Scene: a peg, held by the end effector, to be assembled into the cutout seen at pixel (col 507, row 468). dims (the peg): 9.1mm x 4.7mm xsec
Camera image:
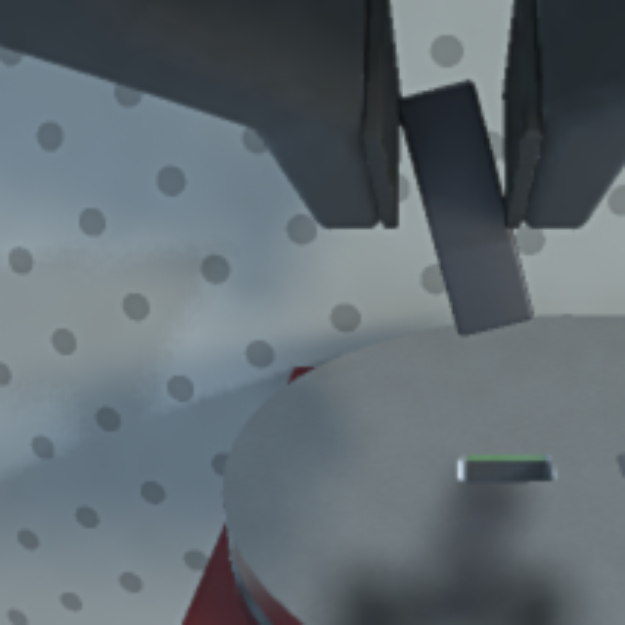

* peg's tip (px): (496, 324)
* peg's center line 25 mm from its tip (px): (441, 116)
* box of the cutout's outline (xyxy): [461, 456, 554, 480]
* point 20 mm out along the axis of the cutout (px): (511, 287)
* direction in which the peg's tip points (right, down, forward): [0.26, 0.94, 0.23]
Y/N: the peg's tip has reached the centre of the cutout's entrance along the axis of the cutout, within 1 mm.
no
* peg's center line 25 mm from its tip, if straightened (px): (499, 110)
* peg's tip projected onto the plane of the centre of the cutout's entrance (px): (494, 409)
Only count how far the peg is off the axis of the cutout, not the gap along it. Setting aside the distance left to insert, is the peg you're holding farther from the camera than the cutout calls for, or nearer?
Farther
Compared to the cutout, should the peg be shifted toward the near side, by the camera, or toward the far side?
Toward the near side, 15 mm.
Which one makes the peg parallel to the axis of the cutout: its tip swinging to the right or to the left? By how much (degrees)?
left, 15°
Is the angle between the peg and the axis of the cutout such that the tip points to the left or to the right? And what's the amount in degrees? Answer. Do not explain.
right, 15°
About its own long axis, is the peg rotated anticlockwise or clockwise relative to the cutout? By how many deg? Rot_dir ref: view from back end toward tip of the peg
0°
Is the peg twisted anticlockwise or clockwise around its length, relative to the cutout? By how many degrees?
0°
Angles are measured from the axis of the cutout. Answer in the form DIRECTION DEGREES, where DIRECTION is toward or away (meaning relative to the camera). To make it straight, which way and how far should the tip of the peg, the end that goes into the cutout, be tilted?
away 3
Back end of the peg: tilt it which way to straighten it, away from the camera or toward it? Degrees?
Toward the camera, 3°
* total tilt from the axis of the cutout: 15°
